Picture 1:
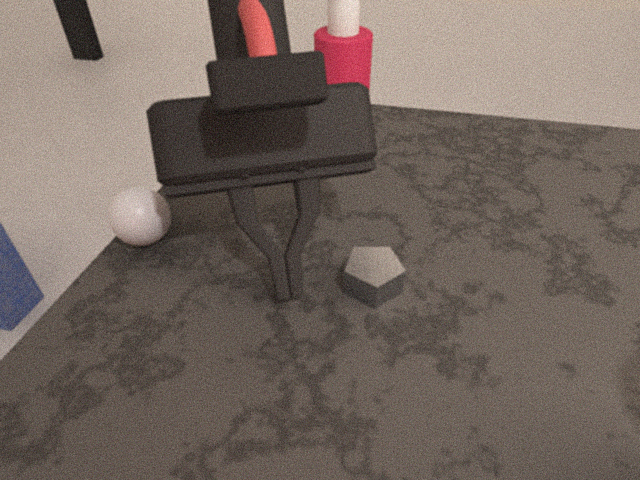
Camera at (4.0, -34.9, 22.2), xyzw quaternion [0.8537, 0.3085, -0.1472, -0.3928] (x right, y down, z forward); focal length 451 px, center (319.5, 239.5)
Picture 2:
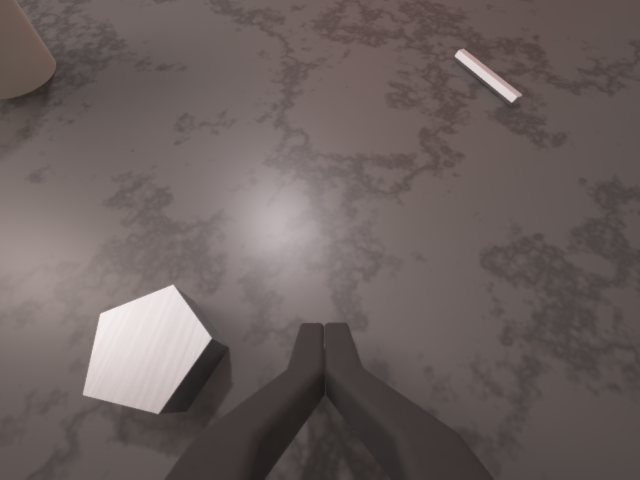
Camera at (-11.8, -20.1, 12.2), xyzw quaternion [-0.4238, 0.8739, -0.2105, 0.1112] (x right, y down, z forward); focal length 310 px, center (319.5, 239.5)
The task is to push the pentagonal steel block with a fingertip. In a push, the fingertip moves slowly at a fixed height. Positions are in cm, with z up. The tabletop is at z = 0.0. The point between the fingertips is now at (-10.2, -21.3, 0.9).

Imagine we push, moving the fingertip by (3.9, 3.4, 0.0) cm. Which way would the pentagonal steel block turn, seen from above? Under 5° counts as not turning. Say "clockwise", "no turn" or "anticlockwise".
anticlockwise

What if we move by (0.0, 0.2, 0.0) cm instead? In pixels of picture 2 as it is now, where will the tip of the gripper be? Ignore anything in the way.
(319, 339)

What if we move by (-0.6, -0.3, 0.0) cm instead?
(343, 344)
